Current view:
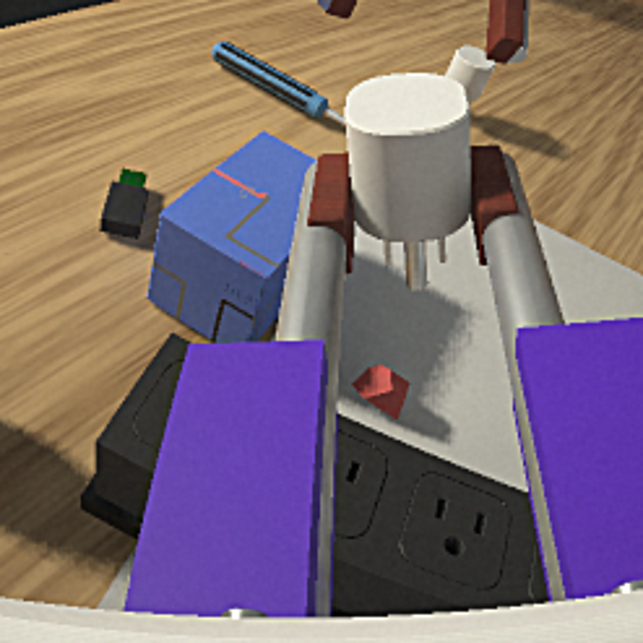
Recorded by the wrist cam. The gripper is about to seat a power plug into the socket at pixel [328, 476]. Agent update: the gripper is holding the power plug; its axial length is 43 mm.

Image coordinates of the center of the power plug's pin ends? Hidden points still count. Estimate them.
(416, 270)
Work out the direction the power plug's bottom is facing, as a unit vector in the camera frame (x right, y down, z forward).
[0.01, 0.85, 0.53]
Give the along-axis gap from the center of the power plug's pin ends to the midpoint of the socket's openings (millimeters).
70.9
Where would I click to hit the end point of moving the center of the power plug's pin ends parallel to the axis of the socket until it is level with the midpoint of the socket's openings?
(333, 435)
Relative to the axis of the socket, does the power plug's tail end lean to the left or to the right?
left
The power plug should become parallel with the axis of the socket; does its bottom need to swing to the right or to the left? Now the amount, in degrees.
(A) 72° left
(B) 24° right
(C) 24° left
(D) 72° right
C
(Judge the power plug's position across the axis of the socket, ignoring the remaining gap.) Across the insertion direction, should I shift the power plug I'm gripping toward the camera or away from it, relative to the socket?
I should shift it toward the camera.
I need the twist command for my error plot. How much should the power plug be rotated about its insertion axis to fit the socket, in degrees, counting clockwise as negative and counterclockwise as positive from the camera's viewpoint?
-16°
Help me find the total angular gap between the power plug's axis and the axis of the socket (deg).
24
